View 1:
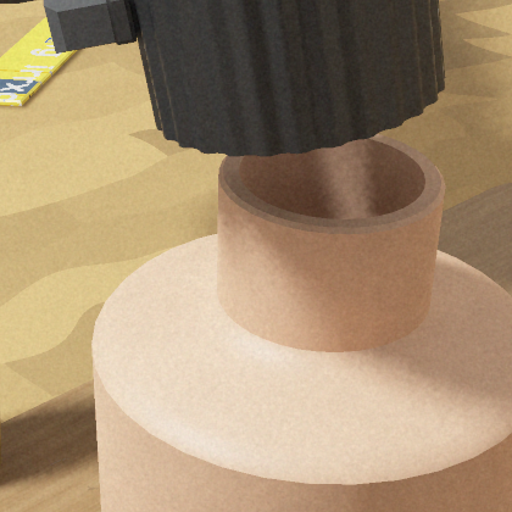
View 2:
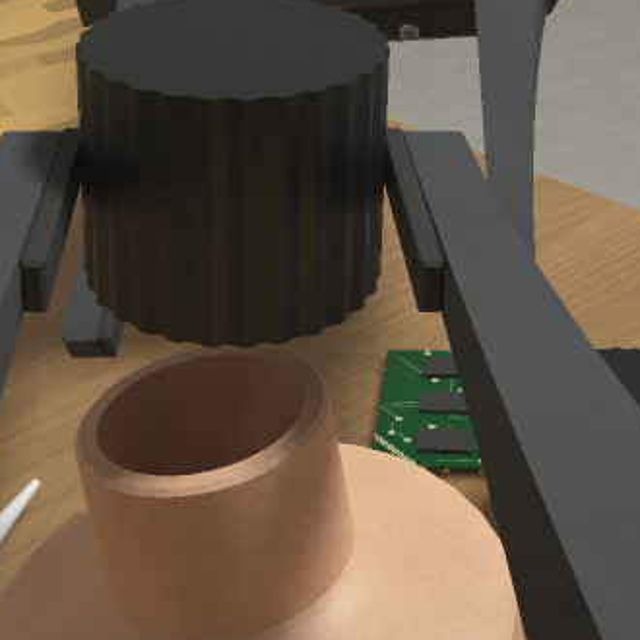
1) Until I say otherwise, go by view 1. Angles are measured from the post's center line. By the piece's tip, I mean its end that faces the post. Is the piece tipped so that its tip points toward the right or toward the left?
Its tip points toward the right.
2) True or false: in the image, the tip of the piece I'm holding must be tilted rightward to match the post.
False
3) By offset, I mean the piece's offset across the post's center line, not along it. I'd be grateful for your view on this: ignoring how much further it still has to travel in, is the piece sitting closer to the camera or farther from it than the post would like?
closer
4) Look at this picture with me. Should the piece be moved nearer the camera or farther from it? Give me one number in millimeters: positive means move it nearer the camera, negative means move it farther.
-8 mm
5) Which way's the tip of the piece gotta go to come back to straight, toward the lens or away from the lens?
Away
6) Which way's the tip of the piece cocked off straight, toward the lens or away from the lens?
Toward
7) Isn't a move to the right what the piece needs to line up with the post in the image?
Yes
